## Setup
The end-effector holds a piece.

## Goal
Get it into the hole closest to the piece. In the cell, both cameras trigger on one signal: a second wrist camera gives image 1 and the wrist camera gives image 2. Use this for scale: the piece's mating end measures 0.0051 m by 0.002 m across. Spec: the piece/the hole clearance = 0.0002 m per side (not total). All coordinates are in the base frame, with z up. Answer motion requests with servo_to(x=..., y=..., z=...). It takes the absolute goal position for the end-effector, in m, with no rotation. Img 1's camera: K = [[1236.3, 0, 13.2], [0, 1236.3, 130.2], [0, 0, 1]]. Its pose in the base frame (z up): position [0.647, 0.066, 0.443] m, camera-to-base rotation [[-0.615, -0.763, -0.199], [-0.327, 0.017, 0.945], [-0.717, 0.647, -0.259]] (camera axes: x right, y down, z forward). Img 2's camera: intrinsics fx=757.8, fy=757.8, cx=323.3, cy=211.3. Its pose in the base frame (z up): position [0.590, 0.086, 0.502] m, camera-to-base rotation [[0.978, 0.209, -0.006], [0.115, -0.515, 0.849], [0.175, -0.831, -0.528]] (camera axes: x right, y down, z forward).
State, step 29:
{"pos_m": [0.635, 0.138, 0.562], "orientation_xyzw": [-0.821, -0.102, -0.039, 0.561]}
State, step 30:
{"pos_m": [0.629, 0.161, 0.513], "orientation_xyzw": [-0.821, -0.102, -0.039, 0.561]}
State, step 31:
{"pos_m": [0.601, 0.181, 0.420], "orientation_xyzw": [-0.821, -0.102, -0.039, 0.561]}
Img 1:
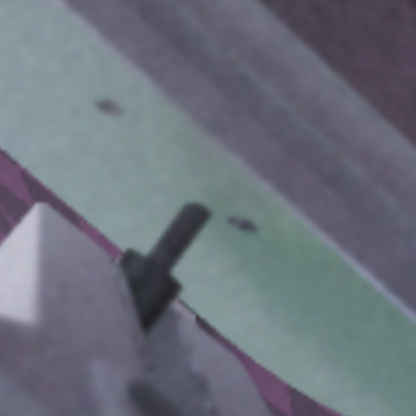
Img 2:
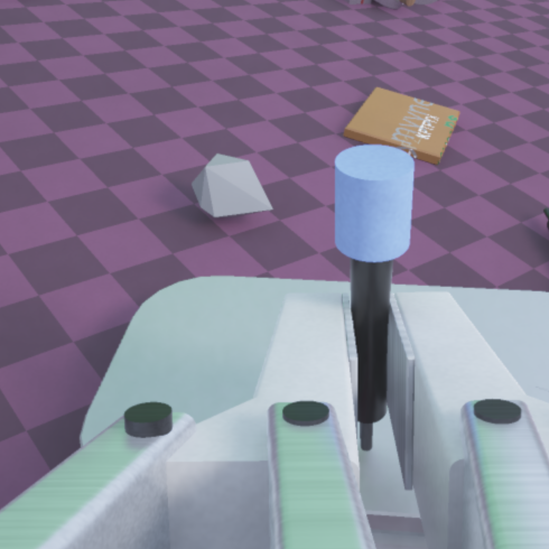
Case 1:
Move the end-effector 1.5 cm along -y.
servo_to(x=0.601, y=0.166, z=0.420)
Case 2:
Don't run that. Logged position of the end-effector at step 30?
[0.629, 0.161, 0.513]
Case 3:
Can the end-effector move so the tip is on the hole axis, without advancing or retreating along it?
servo_to(x=0.596, y=0.181, z=0.419)
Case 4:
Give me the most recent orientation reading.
[-0.821, -0.102, -0.039, 0.561]
